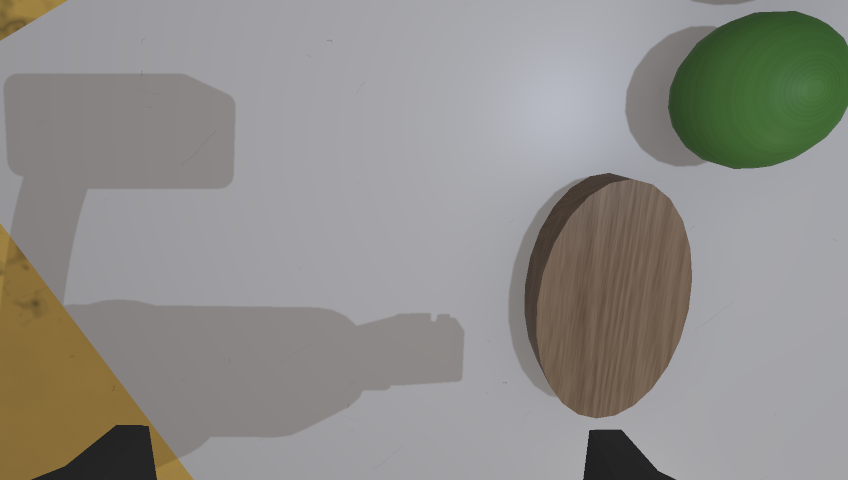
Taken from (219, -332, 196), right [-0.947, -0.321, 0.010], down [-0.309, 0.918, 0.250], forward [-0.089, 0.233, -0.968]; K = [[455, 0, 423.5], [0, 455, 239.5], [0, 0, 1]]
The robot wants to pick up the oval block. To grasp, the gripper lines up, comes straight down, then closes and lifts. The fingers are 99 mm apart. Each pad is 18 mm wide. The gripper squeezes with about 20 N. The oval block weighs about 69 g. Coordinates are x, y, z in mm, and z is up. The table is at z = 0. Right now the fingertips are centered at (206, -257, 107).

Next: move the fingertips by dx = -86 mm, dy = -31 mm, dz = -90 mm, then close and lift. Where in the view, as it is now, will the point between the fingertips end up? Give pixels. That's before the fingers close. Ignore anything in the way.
(610, 302)

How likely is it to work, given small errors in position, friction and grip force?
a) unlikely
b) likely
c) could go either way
b
